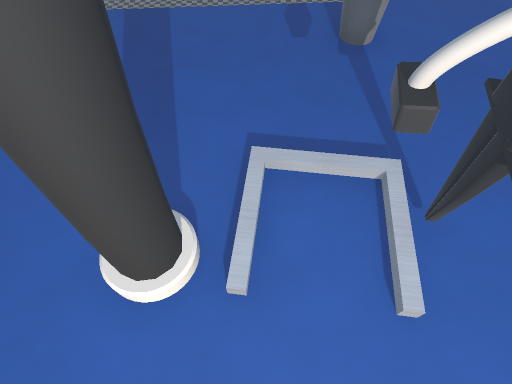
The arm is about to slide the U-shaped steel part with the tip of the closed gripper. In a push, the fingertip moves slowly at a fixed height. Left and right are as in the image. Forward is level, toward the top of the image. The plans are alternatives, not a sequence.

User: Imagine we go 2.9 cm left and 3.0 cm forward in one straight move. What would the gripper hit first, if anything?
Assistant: The U-shaped steel part

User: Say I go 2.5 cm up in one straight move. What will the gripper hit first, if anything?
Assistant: Nothing

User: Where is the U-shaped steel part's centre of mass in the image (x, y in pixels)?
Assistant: [323, 202]

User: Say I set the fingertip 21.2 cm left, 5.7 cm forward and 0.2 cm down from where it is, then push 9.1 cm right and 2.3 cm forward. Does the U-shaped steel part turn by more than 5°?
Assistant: Yes.

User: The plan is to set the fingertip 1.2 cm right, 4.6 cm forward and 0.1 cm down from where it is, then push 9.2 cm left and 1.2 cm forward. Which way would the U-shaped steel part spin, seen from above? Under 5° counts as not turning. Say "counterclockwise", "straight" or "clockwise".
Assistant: counterclockwise

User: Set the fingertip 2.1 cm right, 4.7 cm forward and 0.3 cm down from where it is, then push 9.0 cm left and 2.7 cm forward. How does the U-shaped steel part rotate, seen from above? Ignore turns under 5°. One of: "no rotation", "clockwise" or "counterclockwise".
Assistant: counterclockwise

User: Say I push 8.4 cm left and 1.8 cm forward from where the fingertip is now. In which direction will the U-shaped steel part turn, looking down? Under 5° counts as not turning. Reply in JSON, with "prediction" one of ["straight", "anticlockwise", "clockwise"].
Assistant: {"prediction": "straight"}

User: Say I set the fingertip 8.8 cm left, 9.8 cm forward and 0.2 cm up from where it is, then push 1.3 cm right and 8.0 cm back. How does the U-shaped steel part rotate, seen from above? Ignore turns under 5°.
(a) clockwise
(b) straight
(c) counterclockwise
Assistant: a

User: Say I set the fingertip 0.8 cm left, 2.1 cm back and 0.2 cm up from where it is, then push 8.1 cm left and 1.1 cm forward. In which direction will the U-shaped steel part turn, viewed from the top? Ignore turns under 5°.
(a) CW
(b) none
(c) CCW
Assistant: a

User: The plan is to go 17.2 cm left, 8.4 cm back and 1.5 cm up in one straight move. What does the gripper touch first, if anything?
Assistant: The U-shaped steel part
